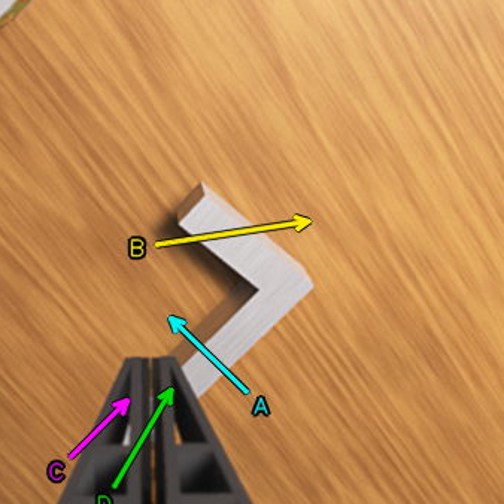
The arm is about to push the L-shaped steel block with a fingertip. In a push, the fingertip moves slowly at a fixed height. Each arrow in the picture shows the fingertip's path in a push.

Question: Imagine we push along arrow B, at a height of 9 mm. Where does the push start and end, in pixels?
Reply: From (156, 244) to (308, 221)

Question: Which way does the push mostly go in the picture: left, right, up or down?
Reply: right

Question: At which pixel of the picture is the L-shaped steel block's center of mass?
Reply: (212, 320)

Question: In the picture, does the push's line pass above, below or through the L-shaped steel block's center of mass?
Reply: Above it

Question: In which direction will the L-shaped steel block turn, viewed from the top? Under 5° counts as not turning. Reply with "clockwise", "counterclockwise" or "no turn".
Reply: clockwise
